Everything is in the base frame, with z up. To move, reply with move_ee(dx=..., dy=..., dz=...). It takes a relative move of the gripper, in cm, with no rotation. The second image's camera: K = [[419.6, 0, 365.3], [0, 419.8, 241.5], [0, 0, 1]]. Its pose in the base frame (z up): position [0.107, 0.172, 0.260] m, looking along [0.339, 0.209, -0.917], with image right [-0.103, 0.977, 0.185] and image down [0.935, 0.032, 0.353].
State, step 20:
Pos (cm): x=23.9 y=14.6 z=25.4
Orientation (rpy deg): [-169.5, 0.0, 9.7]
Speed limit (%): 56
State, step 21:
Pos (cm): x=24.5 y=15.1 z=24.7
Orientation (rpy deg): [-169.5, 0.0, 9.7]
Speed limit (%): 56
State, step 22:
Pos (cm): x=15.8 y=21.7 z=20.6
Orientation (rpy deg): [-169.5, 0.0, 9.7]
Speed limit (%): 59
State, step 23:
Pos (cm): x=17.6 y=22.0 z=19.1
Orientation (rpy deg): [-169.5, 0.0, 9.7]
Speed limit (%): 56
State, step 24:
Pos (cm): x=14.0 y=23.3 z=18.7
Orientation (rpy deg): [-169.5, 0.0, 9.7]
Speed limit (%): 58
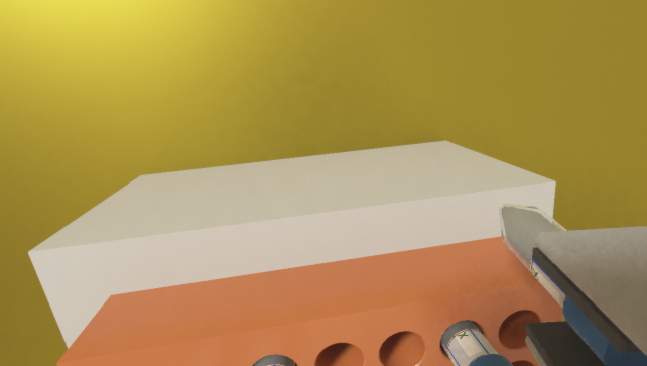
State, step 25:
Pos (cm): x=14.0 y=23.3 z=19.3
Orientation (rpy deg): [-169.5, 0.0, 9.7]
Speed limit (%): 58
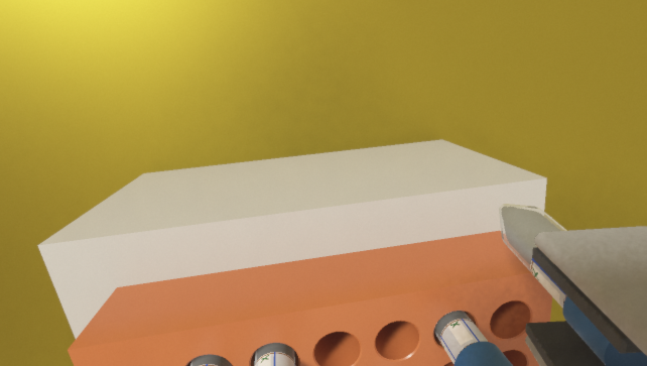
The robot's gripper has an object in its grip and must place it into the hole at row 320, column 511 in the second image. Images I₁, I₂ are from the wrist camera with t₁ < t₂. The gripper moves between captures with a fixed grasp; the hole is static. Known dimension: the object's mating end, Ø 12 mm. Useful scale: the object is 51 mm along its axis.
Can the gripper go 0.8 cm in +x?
move_ee(dx=0.8, dy=0.0, dz=0.0)

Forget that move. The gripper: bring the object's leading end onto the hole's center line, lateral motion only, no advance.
move_ee(dx=3.9, dy=1.6, dz=0.0)

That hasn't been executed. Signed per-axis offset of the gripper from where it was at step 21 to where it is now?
x=-10.5 y=8.2 z=-5.4
